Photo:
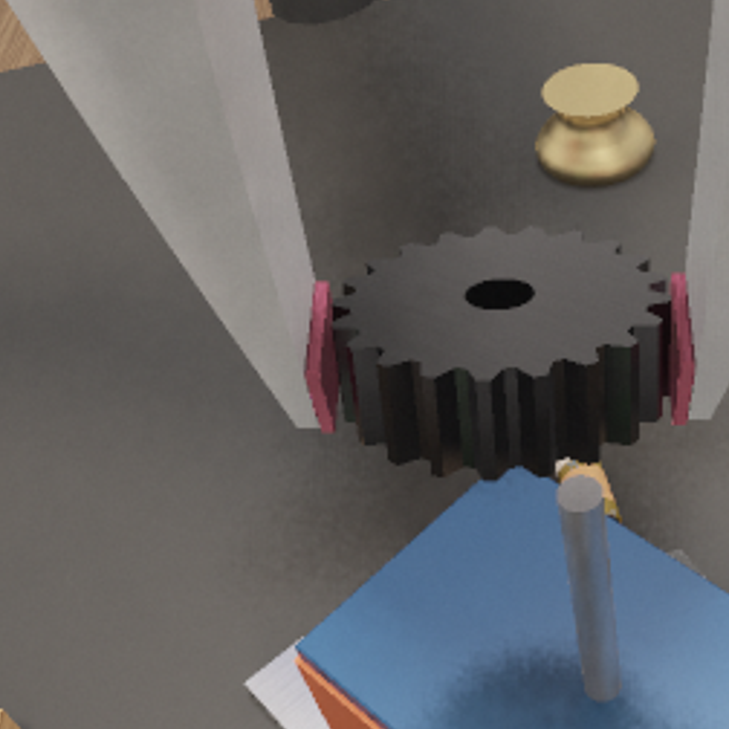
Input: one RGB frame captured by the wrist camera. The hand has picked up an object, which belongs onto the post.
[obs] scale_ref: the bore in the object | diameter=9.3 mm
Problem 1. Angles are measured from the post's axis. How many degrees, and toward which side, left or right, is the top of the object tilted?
5 degrees, right

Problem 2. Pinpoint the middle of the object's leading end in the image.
(505, 387)

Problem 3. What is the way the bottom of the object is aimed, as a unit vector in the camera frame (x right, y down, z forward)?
[0.04, 0.87, 0.50]

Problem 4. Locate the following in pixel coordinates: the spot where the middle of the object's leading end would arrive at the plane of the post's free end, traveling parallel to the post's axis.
(529, 522)

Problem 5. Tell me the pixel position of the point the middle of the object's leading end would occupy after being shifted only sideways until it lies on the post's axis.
(563, 356)

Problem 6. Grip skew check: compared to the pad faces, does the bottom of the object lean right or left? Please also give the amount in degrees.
Right, 1°

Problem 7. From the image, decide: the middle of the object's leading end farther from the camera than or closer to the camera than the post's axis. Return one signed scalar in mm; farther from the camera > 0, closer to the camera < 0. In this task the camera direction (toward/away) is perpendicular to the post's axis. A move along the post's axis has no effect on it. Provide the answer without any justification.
-4

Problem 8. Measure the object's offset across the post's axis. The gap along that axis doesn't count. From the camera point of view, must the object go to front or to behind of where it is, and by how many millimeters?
To behind, 4 mm

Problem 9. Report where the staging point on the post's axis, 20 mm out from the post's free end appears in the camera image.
(569, 410)

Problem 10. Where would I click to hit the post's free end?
(579, 493)

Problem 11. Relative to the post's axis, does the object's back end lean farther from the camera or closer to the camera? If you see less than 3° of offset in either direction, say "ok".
Farther

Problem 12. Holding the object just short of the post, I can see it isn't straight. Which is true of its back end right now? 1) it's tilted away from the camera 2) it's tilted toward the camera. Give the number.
1

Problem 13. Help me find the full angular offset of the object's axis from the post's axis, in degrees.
17°
